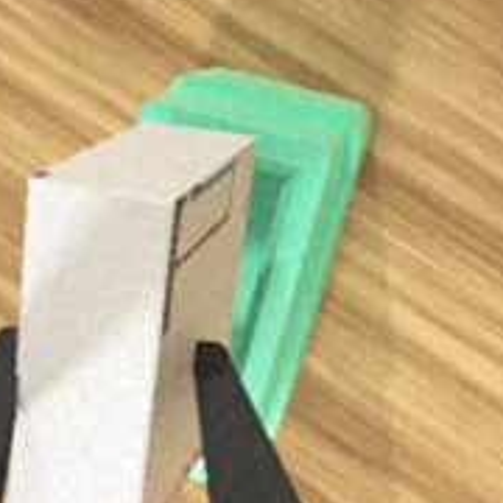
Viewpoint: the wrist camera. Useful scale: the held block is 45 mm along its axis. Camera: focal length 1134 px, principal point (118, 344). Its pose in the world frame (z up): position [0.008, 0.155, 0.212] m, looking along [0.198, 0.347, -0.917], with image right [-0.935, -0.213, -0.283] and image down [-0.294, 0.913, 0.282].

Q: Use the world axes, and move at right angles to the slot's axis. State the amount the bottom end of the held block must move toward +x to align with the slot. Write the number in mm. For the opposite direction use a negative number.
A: -0.6
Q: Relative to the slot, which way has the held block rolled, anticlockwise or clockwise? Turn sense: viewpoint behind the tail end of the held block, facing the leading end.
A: Anticlockwise
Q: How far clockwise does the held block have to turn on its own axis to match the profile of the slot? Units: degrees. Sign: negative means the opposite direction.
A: 7
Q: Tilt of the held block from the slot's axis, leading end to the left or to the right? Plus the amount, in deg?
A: 1° right
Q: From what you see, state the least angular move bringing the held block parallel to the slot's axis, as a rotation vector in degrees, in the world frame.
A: [2, -1, 0]
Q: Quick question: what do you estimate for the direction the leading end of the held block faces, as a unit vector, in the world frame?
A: [-0.01, -0.03, -1.00]
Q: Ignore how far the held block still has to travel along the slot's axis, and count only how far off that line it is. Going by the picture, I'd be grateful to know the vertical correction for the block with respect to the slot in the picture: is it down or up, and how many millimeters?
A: Down, 6.0 mm
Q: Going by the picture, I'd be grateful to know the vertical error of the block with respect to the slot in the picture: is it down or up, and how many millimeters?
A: Up, 6.0 mm
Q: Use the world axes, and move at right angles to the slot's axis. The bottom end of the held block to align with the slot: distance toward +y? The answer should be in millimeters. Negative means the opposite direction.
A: 6.0
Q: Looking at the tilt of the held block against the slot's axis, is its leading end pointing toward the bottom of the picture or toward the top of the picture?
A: Up
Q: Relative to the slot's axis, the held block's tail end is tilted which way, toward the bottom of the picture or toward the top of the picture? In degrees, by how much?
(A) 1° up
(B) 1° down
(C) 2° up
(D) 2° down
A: D
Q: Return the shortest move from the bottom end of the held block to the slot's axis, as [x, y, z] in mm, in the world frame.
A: [-0.6, 6.0, 0.0]
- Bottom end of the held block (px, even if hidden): (184, 278)
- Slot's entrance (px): (190, 303)
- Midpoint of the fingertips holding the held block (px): (110, 347)
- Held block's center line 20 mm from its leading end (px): (145, 317)
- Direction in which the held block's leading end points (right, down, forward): [0.30, -0.31, 0.90]
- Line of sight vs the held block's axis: 21°
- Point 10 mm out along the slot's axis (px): (175, 320)
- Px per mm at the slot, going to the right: 6.4
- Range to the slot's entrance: 17.5 cm
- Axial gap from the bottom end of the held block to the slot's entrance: 8.3 mm
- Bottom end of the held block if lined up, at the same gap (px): (178, 317)
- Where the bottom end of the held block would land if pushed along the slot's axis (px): (196, 265)
